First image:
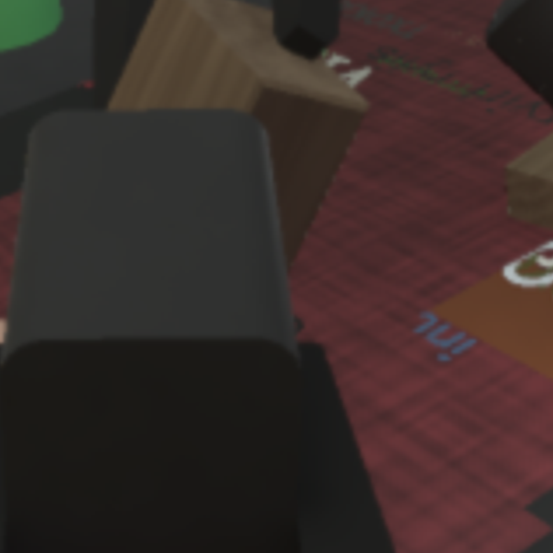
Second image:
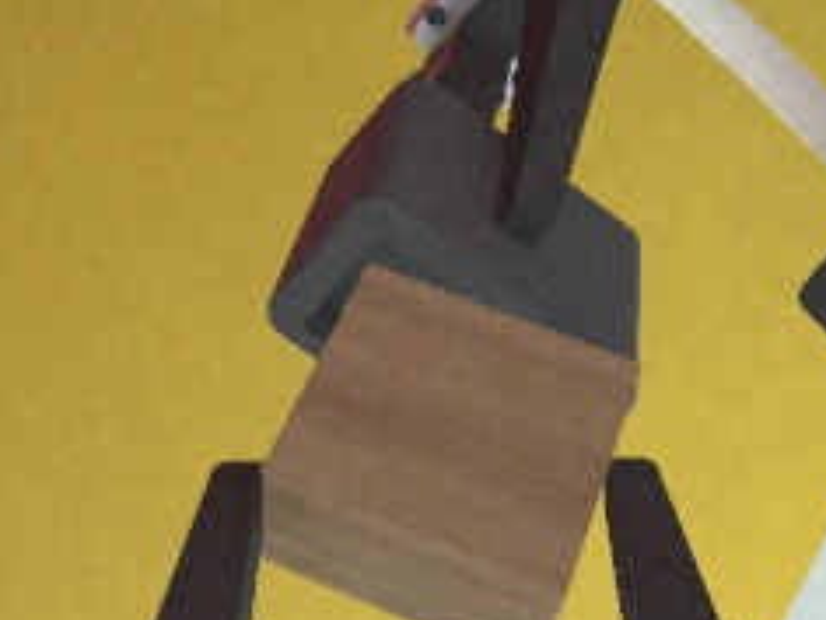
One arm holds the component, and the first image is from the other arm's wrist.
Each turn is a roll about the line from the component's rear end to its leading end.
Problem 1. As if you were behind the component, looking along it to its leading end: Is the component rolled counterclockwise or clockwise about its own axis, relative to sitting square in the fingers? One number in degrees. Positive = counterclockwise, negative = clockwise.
-6.7
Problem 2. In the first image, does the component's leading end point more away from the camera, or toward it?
Toward
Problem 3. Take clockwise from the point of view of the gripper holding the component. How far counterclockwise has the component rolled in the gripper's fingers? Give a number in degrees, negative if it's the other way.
-6.7
